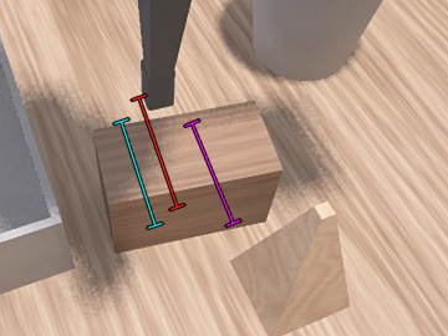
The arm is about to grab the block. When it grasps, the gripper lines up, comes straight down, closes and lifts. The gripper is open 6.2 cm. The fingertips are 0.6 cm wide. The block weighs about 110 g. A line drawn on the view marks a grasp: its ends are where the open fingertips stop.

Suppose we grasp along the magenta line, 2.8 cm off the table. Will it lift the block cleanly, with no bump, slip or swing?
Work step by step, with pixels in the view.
Open fingertips: [191, 123] and [233, 223]
Way in: clear.
The fingers overlap it by 2.4 cm from their tips.
Width at the pads: 4.1 cm
Once gripped, the pads press on it head-on.
Weight: about 110 g
Center of mass: [183, 178], 1.4 cm horizontally from the middle of where it's gripped
The pads can hold that.
Answer: Yes.
